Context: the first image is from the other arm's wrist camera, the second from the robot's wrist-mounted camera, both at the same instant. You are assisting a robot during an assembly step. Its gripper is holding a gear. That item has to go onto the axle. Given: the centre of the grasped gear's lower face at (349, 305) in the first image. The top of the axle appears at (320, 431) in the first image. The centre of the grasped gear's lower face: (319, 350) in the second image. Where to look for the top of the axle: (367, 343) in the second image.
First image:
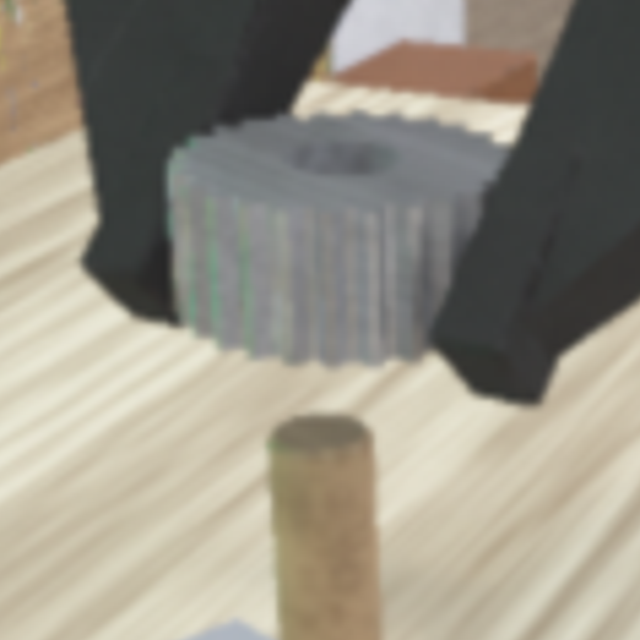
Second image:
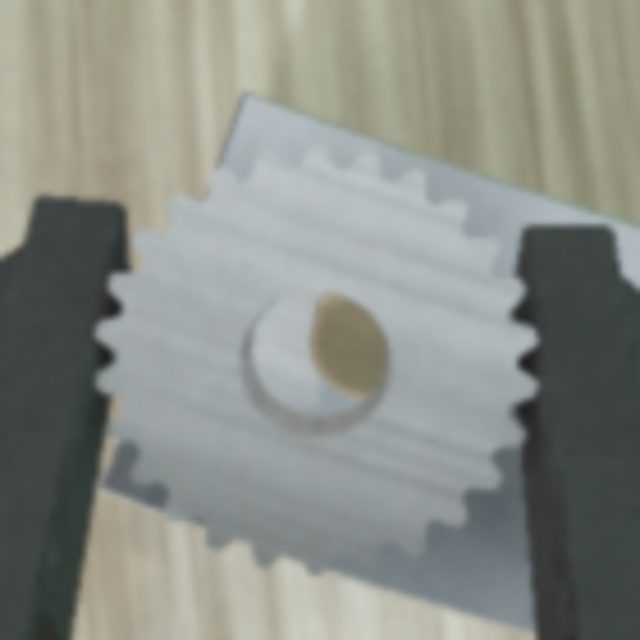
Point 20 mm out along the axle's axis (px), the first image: (304, 127)
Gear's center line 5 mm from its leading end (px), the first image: (346, 228)
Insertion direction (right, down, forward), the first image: [-0.01, 0.90, 0.44]
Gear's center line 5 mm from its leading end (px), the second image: (317, 357)
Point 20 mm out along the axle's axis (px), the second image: (377, 369)
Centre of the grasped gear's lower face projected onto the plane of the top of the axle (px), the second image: (320, 340)
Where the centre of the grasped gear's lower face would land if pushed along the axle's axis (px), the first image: (355, 440)
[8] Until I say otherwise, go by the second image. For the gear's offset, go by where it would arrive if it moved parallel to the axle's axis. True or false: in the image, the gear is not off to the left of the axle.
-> False
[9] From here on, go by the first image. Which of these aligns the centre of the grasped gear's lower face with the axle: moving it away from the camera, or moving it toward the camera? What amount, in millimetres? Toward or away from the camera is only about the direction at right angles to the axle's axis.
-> Away, 2 mm
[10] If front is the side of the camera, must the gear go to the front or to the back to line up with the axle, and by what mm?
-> To the back, 2 mm.
